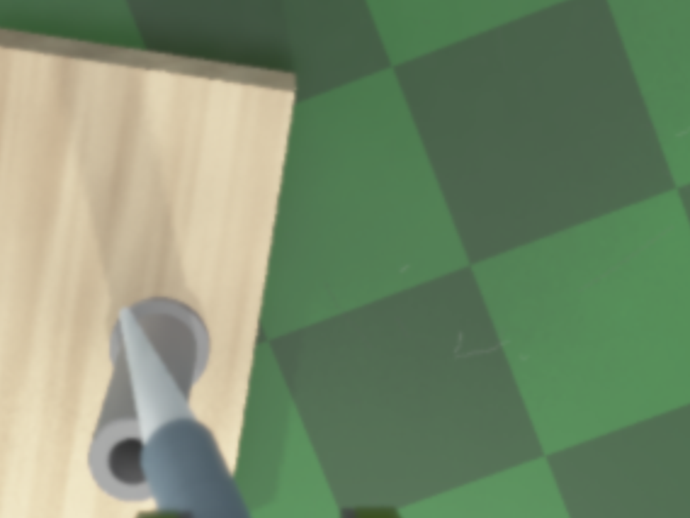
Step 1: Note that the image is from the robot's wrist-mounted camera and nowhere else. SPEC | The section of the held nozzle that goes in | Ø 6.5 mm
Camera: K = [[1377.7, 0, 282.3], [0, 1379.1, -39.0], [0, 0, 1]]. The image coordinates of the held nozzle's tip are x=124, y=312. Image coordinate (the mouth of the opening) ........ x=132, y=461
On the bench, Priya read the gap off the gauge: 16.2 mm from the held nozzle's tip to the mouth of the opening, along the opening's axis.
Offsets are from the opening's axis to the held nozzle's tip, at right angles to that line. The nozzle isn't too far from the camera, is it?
No, it isn't.
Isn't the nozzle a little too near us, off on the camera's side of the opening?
Yes
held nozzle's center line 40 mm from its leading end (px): x=184, y=467
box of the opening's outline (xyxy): [107, 437, 157, 485]
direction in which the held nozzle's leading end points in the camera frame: [-0.26, -0.14, 0.96]
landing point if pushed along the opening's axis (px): x=139, y=266
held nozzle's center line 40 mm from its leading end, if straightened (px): x=73, y=473
